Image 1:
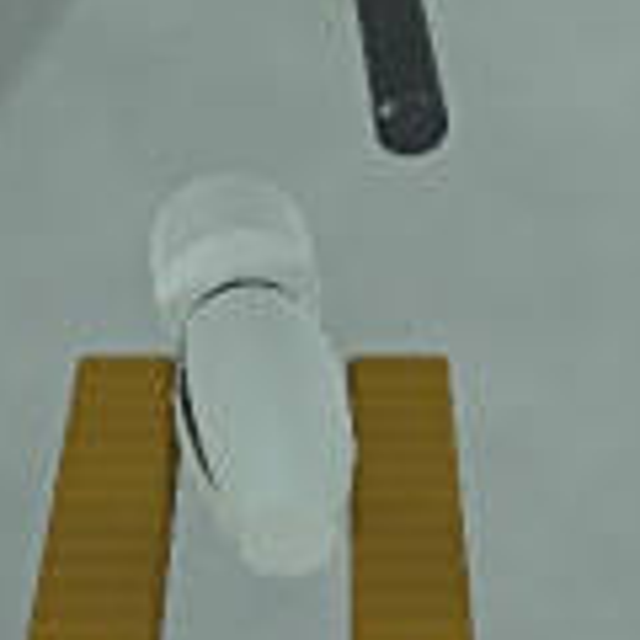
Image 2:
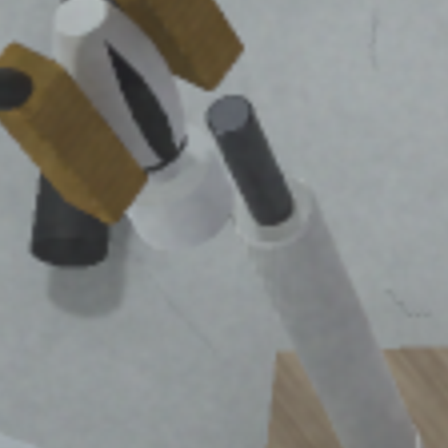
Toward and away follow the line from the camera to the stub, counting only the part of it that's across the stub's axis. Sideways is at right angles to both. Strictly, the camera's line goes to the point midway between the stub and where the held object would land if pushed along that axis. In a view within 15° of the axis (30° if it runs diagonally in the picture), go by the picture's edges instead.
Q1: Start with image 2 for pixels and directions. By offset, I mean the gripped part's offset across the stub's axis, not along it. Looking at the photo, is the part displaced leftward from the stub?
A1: Yes
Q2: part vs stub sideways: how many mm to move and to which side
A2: 9 mm, right
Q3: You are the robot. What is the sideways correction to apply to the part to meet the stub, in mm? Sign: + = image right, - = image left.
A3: +9 mm
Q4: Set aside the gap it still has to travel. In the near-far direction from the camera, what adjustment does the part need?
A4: Move it farther from the camera.
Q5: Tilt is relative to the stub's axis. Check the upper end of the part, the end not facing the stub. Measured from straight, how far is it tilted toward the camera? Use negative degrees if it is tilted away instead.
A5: -9°
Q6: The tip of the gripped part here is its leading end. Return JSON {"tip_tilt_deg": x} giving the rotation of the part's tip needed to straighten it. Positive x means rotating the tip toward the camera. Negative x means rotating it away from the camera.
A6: {"tip_tilt_deg": -9}
